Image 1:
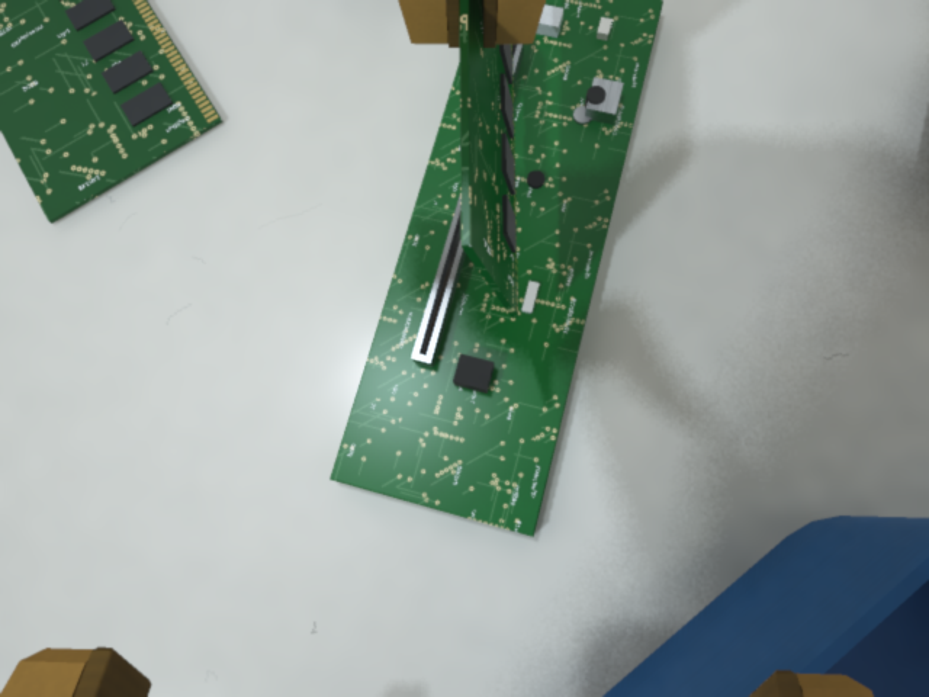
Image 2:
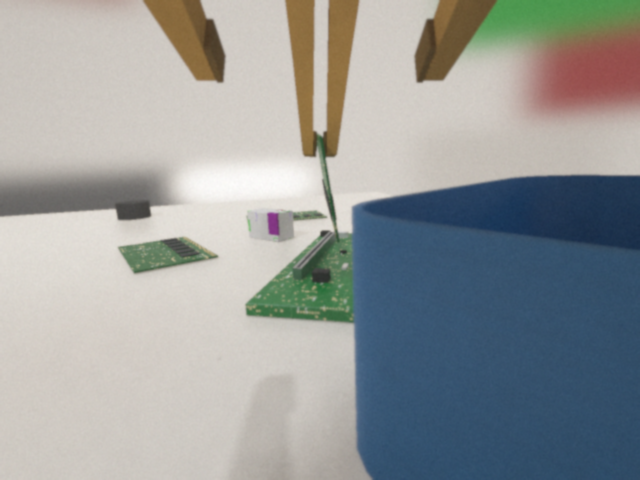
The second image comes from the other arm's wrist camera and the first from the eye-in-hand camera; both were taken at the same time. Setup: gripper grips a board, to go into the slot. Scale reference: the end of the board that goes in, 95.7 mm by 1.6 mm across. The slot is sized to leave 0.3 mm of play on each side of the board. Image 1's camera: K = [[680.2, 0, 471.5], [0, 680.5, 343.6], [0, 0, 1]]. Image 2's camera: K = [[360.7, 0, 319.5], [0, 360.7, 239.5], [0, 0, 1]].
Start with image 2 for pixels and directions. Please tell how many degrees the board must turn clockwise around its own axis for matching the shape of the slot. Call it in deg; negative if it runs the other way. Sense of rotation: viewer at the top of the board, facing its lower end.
+15
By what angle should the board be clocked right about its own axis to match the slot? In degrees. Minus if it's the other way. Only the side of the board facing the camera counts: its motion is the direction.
-15
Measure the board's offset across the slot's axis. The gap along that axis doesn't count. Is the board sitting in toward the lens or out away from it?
out
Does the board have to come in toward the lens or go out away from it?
in
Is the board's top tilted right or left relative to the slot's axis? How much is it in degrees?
8 degrees left
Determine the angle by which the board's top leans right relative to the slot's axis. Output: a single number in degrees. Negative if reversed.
-8
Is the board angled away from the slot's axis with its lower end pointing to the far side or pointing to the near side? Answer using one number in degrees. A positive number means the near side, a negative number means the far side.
-5
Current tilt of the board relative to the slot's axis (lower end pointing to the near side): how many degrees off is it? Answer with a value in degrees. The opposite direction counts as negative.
-5
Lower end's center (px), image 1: (511, 132)
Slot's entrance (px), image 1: (470, 189)
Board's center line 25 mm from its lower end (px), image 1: (495, 81)
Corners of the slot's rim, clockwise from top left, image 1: (509, 45), (516, 46), (428, 349), (420, 347)
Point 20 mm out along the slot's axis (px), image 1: (466, 152)
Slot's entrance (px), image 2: (317, 246)
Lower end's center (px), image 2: (332, 221)
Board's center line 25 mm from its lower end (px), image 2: (326, 186)
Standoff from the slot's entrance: 15.8 mm
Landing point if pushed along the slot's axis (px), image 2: (333, 243)
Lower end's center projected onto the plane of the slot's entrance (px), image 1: (511, 163)
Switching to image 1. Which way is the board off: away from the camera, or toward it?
away
